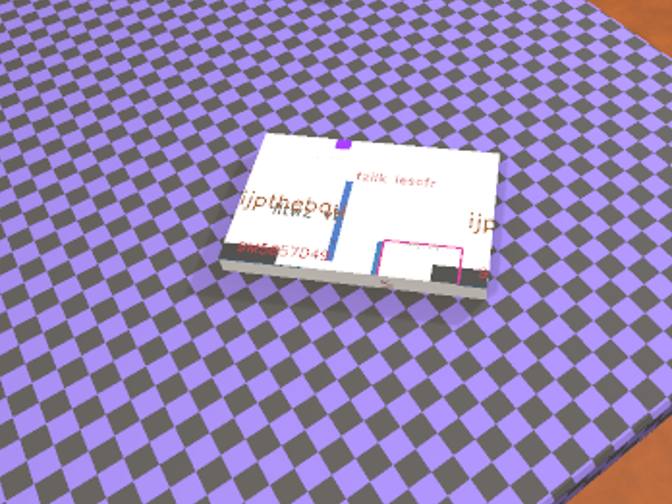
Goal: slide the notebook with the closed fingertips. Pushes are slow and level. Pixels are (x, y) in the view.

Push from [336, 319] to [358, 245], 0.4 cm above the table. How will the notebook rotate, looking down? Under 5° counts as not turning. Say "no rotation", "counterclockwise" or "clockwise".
no rotation
